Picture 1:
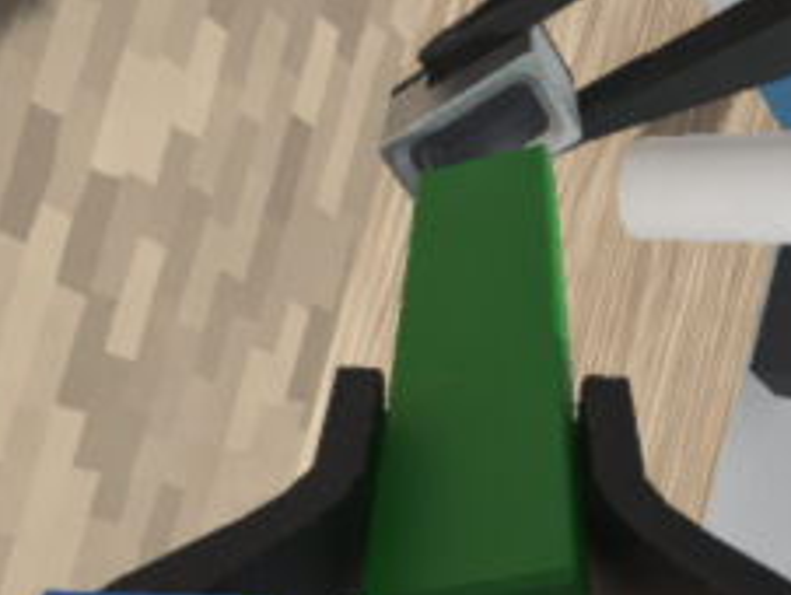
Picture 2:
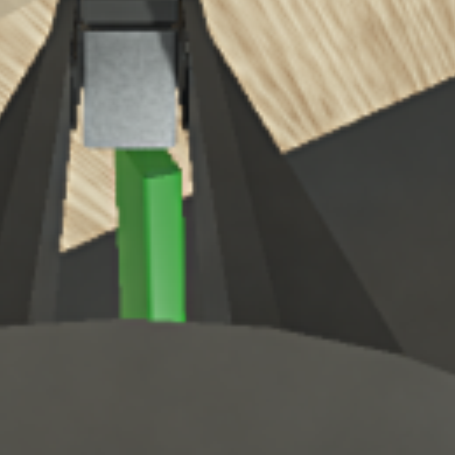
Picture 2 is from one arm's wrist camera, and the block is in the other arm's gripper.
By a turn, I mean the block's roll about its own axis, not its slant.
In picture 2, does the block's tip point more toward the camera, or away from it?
Toward
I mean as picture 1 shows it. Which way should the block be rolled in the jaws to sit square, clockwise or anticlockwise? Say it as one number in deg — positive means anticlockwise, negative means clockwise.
-17
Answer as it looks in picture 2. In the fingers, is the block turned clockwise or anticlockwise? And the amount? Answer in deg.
Clockwise, 17 deg
